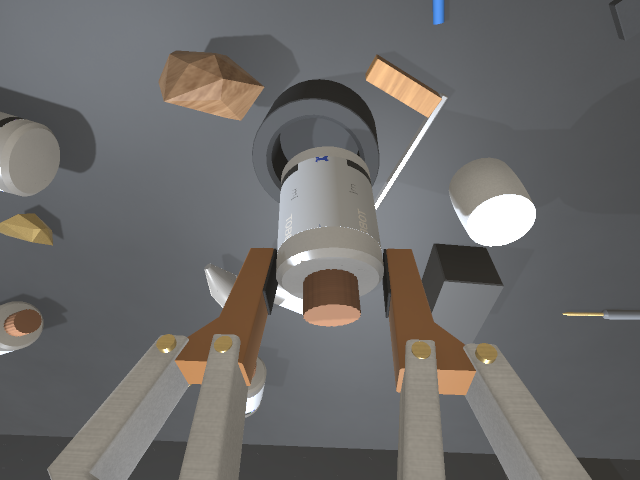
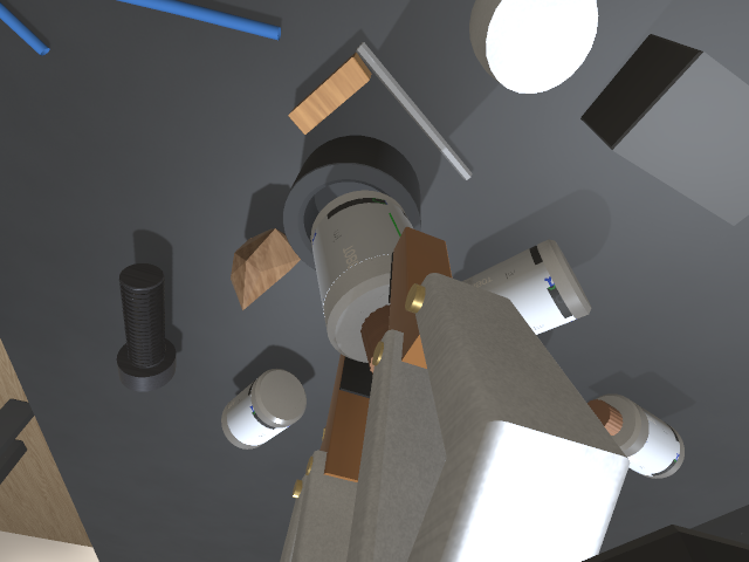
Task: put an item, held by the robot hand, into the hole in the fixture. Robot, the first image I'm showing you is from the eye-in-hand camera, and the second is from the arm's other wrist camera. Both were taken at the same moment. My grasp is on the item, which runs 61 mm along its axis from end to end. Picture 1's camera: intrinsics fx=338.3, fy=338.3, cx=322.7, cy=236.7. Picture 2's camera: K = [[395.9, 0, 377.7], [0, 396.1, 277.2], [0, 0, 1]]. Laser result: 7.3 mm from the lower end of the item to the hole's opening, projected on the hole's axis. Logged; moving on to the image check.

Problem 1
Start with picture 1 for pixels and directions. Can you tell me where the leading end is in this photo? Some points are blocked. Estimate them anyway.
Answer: (325, 177)
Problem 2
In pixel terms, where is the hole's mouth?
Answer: (315, 164)
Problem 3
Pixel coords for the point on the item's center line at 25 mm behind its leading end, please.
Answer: (327, 225)
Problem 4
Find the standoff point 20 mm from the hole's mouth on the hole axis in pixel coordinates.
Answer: (310, 188)
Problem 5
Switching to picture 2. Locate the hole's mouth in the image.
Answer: (351, 229)
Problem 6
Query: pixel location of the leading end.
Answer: (359, 232)
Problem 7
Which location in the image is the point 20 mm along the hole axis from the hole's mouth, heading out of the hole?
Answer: (344, 259)
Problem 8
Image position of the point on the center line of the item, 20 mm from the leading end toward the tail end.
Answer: (370, 264)
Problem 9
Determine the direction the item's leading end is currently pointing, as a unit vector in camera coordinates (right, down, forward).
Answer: [-0.23, -0.63, 0.74]
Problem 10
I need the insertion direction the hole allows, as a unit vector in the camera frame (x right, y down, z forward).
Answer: [0.07, -0.63, 0.77]
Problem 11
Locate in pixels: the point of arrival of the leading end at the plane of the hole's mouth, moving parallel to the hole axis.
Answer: (361, 222)
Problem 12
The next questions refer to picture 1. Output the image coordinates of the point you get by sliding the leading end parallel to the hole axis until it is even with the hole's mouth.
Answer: (326, 169)
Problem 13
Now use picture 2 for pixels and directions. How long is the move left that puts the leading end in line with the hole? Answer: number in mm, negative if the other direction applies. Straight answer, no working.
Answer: 3
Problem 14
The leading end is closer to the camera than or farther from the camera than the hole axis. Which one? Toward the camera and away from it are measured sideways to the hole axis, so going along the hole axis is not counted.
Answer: Closer
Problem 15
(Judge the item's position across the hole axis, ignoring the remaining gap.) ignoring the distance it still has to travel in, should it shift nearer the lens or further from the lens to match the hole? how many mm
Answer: further from the lens, 4 mm
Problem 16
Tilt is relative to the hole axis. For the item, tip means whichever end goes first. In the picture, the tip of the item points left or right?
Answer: left
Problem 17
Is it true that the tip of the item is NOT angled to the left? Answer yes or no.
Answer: no
